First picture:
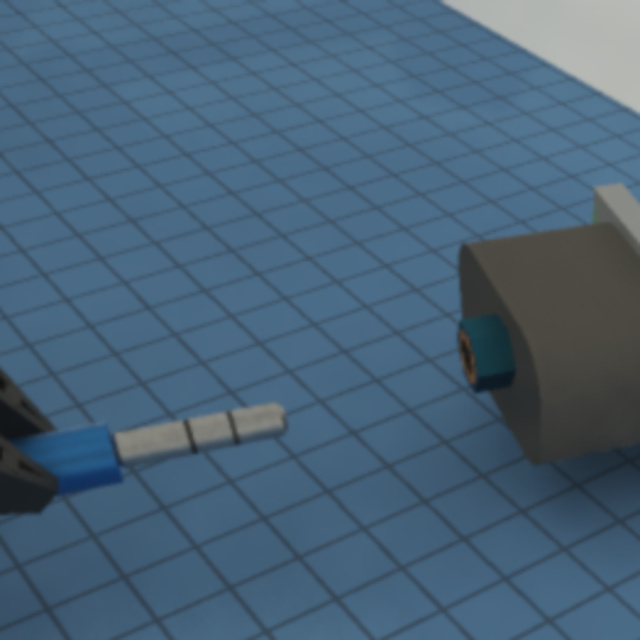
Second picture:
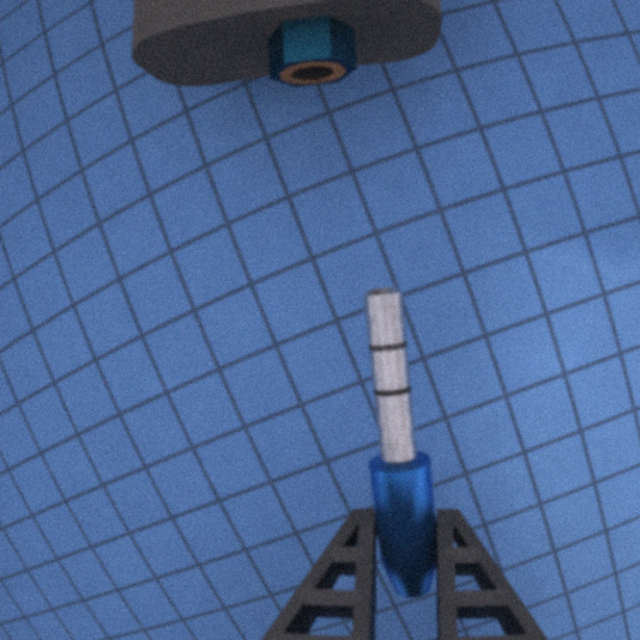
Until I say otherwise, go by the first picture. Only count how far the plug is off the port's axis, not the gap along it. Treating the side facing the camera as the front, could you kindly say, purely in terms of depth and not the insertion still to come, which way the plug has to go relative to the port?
Toward the back

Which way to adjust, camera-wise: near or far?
Far.

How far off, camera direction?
7.6 mm too close to the camera.

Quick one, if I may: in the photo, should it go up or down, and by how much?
Up, 4.9 mm

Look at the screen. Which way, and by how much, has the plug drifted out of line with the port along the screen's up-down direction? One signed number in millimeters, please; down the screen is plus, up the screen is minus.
+4.9 mm

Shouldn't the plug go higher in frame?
Yes
